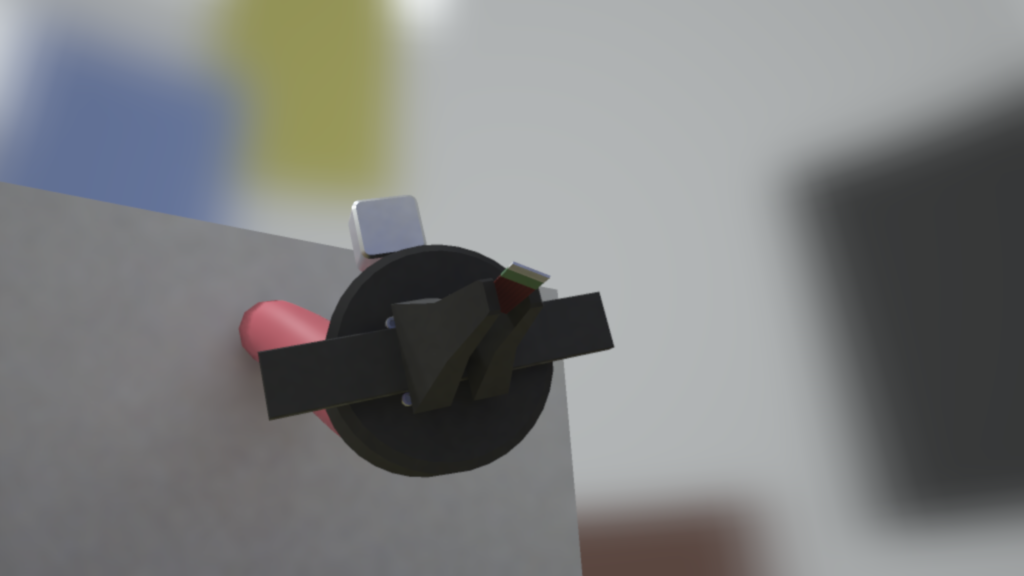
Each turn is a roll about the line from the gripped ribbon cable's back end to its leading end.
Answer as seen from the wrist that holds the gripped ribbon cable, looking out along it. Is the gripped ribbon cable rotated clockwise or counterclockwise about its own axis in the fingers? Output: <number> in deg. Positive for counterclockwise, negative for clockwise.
31
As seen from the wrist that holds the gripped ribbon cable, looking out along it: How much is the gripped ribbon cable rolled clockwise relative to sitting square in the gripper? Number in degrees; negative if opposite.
-31
